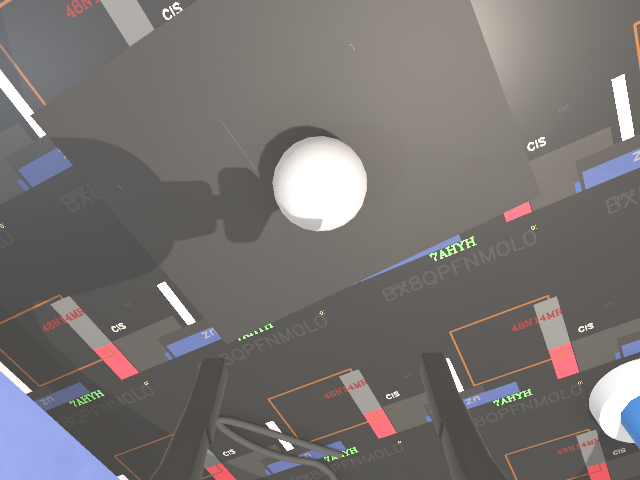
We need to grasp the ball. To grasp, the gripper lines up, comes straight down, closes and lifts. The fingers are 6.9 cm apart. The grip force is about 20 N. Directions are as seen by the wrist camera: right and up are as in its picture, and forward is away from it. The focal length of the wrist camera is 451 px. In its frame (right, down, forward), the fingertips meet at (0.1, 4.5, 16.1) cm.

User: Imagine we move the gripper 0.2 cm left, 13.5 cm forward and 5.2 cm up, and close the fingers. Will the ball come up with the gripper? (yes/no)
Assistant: no
